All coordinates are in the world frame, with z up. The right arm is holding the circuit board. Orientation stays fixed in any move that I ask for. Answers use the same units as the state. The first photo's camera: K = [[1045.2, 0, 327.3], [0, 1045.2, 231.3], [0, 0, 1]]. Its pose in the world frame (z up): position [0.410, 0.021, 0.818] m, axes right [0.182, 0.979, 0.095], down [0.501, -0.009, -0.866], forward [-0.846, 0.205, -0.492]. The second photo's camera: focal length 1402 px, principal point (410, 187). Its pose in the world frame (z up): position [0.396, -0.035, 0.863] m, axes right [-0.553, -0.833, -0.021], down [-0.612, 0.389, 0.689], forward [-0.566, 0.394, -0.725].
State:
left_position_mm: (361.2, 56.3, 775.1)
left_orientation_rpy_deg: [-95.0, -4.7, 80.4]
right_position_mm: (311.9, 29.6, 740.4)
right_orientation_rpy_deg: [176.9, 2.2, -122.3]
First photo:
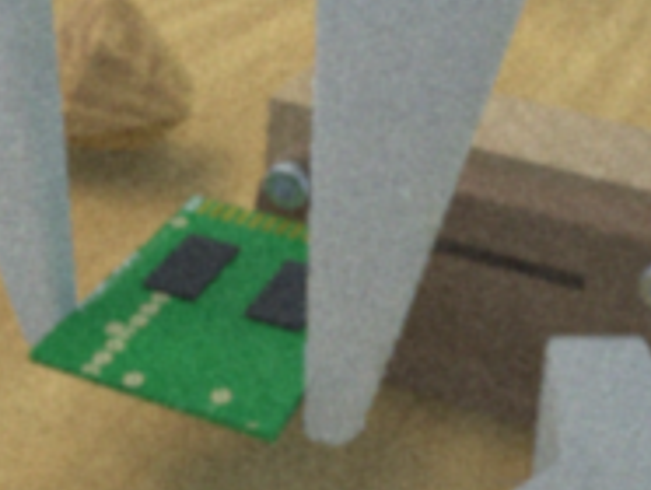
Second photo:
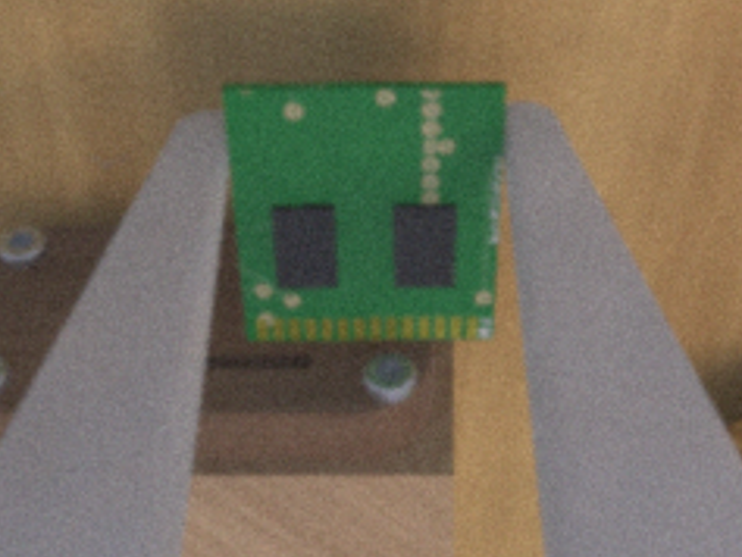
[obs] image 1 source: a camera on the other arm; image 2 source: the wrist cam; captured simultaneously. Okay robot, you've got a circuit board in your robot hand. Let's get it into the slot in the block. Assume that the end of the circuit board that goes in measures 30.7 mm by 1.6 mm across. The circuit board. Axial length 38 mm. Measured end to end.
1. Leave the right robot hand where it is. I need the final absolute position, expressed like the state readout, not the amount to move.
(311.9, 29.6, 740.4)
